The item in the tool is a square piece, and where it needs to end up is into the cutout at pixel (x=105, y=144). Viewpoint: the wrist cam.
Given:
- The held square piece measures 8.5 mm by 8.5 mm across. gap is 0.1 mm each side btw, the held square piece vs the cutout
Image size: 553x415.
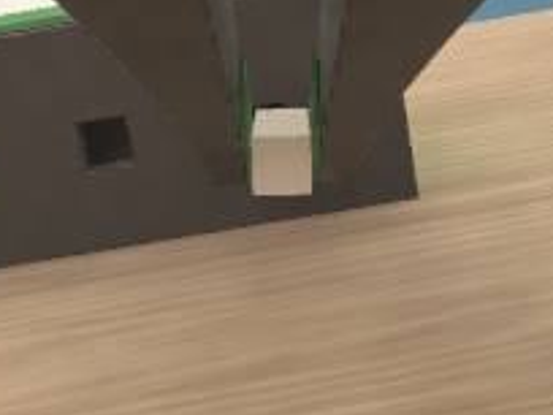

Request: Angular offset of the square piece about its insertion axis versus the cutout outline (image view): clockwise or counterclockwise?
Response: clockwise

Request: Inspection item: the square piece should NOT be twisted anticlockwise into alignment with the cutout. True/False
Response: False

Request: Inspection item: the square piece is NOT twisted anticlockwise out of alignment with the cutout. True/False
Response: True

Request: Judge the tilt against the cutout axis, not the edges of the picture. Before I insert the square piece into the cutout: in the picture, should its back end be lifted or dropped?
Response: Dropped

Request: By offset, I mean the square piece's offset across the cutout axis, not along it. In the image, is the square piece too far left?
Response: No

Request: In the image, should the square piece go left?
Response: Yes

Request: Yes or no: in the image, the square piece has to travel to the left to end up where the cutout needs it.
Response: Yes

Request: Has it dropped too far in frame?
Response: No

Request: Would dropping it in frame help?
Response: Yes

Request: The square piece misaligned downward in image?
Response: No
